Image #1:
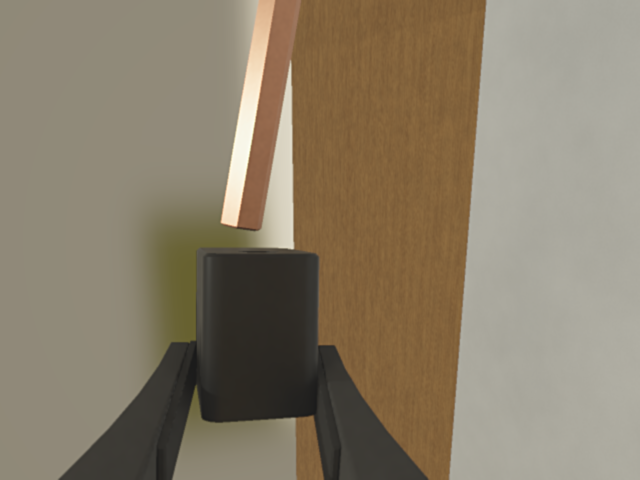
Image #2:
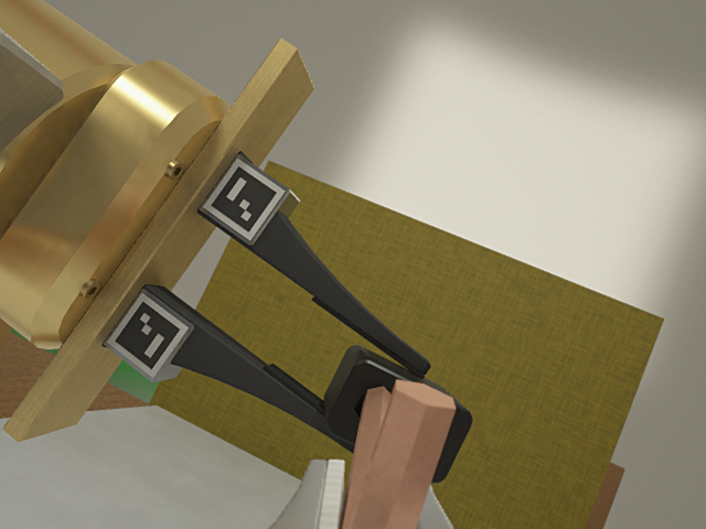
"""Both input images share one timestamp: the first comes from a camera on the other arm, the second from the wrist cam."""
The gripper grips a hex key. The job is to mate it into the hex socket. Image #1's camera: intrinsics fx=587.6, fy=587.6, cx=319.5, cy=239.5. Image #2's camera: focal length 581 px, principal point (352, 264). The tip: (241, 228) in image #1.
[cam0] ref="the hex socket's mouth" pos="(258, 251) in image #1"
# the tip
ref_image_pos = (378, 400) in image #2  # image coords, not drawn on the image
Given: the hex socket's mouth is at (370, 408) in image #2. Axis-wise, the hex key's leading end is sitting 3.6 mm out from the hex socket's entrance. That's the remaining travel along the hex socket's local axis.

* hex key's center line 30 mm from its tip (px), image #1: (274, 33)
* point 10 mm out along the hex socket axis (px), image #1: (259, 187)
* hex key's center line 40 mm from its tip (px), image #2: (368, 493)
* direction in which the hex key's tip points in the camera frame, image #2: [0.08, -0.08, 0.99]
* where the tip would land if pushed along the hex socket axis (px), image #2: (376, 396)
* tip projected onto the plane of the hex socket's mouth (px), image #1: (241, 251)
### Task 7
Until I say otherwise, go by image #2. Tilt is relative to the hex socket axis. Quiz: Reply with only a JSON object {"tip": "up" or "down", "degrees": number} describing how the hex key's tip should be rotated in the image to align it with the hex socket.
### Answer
{"tip": "down", "degrees": 5}
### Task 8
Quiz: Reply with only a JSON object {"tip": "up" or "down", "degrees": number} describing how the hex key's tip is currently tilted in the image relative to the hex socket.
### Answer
{"tip": "up", "degrees": 5}
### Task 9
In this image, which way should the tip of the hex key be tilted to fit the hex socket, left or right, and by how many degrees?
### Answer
Left, 9 degrees
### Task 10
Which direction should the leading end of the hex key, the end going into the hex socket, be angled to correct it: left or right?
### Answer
left
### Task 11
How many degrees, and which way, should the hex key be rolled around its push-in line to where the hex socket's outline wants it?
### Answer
10° clockwise.
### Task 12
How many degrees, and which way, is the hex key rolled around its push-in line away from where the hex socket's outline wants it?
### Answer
10° counterclockwise.
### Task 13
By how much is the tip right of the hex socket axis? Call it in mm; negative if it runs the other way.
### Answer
1.4
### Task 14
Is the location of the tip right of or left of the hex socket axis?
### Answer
right
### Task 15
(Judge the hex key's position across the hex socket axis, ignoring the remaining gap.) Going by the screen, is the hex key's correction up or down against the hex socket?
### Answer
The correction is down on the screen.
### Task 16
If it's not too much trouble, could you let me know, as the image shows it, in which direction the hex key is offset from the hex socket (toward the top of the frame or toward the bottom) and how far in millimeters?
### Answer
Toward the top of the frame, 2.3 mm
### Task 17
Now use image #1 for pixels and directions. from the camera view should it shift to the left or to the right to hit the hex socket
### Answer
to the right
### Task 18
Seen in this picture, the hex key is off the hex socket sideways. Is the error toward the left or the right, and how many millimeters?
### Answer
Toward the left, 2.7 mm
